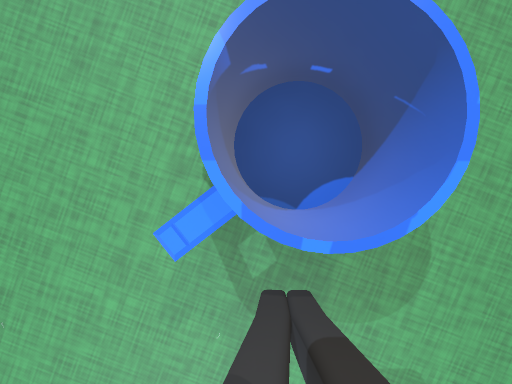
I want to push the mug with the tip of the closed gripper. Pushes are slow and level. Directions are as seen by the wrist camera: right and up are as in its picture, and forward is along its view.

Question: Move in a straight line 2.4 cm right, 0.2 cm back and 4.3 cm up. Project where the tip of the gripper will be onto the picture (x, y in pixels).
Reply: [348, 198]

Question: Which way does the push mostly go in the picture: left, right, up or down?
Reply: up

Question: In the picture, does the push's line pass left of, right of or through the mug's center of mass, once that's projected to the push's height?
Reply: Right of it

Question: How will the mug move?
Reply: It slides, and turns counterclockwise by about 15° (seen from above).
